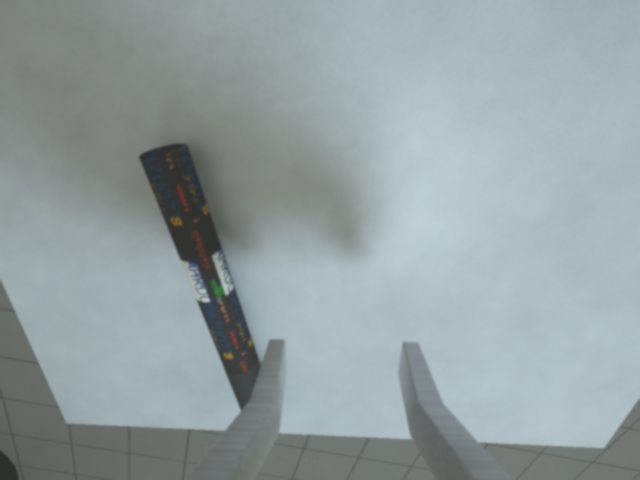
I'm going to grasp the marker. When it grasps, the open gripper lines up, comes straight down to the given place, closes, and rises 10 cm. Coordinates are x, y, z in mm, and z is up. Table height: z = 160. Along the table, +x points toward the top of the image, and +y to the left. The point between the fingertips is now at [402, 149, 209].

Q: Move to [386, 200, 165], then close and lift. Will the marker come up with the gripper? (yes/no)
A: yes
